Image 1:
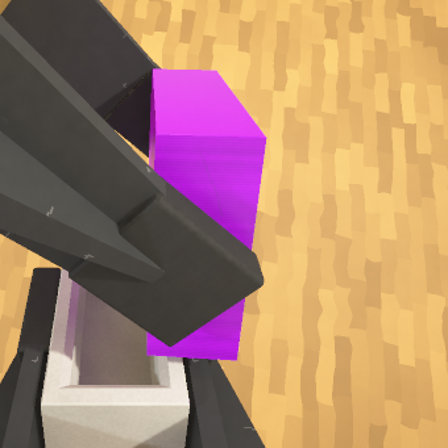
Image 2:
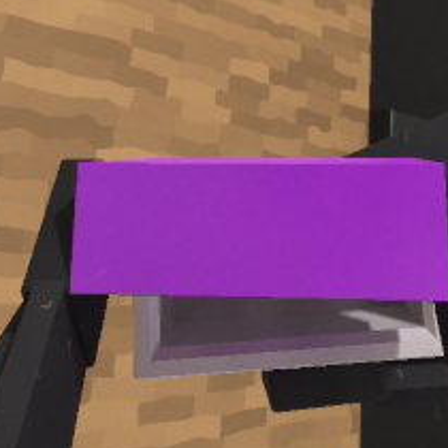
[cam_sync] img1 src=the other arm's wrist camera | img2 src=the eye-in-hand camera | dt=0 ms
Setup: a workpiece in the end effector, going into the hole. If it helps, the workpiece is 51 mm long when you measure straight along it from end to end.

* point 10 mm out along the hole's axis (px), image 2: [291, 299]
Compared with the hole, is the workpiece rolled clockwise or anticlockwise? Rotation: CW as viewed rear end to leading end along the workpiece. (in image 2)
clockwise
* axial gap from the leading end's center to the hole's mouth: 3.1 mm
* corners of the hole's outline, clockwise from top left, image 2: [156, 250], [415, 231], [426, 329], [158, 350]
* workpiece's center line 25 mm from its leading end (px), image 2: [273, 212]
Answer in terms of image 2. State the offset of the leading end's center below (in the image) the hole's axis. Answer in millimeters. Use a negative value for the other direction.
-18.3
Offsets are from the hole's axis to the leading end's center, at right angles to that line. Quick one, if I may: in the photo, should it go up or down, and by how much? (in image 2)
Down, 18.3 mm
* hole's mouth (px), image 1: [115, 281]
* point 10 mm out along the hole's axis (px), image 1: [115, 253]
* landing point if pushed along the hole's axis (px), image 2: [284, 201]
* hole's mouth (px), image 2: [289, 289]
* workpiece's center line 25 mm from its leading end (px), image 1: [187, 192]
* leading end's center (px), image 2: [284, 202]
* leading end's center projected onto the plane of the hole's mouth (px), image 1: [180, 281]
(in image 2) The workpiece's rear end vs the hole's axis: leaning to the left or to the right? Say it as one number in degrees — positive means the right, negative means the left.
-6
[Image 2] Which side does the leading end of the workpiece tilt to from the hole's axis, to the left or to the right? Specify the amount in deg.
right, 6°
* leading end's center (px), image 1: [181, 273]
